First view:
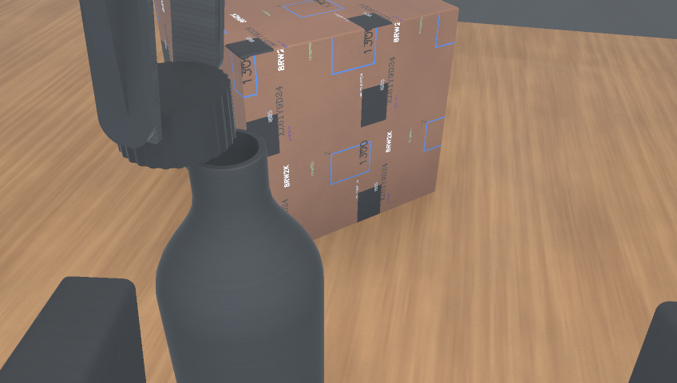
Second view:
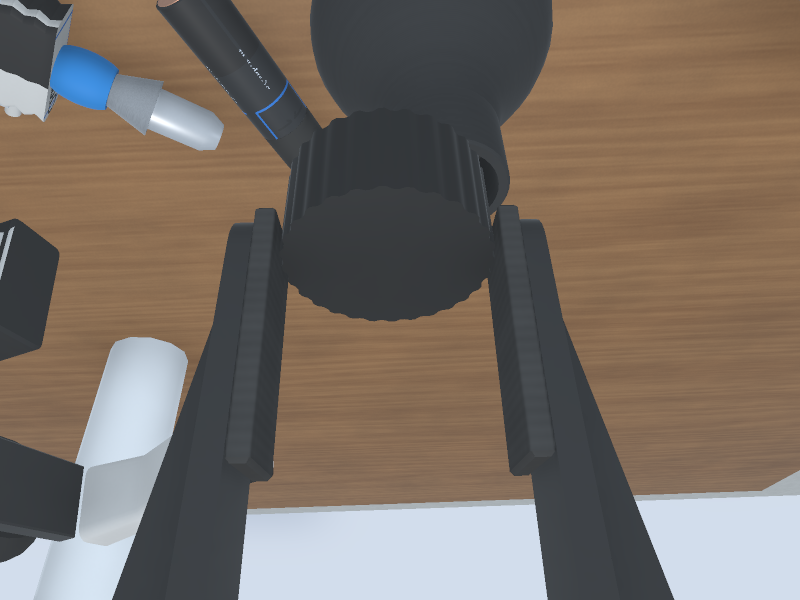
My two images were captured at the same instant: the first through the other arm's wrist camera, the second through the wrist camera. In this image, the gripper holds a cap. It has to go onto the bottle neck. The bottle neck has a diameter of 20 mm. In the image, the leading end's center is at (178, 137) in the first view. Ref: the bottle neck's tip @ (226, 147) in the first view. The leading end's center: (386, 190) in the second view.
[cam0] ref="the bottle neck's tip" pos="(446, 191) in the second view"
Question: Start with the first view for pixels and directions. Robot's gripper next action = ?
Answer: Move the cap 11 mm right and 5 mm farther from the camera. Then push it straight on.
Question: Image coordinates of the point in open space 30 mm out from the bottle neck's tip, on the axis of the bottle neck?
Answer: (212, 31)
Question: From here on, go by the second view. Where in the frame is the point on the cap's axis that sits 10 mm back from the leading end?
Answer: (387, 245)
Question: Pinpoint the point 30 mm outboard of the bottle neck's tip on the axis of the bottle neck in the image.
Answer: (463, 359)
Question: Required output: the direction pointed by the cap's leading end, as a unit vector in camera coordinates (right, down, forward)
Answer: [-0.02, -0.82, 0.57]
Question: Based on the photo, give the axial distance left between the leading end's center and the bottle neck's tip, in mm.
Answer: 7 mm
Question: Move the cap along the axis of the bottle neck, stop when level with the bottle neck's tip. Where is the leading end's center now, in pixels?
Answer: (386, 155)
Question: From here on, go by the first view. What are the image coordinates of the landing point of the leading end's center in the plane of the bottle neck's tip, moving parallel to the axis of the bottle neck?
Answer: (182, 163)
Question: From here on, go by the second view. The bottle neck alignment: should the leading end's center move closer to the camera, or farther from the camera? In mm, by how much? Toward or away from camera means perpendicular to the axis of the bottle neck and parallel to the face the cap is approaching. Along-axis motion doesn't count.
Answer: Farther, 8 mm
